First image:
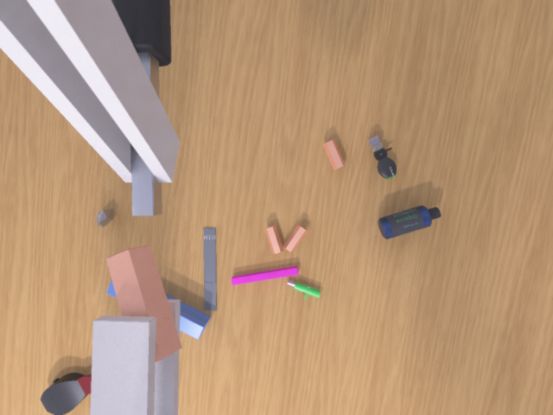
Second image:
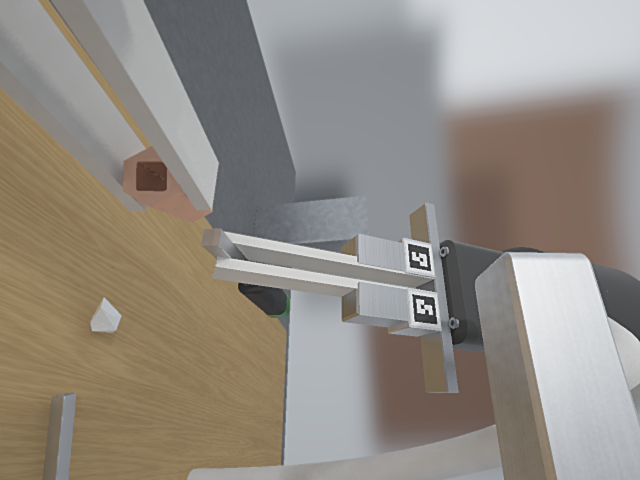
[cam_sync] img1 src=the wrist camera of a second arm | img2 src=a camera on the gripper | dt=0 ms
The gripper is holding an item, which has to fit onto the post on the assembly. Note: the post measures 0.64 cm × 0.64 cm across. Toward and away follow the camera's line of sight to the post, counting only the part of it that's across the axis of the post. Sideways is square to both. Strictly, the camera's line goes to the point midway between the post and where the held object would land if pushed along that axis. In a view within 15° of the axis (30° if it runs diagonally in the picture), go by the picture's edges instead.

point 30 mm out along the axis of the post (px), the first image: [150, 312]
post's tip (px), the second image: [211, 237]
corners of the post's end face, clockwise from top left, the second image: [204, 229], [221, 228], [218, 245], [200, 245]
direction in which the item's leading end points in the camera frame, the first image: [-0.36, -0.92, 0.15]
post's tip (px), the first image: [148, 214]

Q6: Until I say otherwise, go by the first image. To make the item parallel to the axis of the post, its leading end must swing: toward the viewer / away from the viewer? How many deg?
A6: toward, 21°

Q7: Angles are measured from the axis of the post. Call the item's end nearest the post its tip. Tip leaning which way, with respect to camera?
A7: Away from the camera.
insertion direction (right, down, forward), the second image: [0.13, 0.42, 0.90]
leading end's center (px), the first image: [129, 252]
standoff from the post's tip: 12.0 mm
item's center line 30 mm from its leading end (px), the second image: [155, 178]

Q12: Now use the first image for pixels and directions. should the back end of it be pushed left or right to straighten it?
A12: left

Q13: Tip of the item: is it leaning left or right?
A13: Left.

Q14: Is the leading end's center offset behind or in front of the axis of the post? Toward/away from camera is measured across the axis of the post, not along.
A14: behind

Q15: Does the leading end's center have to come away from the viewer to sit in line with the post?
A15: no
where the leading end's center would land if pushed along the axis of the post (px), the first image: [127, 214]
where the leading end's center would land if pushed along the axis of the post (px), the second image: [209, 218]
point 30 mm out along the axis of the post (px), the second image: [163, 187]

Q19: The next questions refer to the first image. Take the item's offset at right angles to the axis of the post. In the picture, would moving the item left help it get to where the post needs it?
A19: No

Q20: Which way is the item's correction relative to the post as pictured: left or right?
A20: Right
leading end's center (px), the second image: [193, 200]
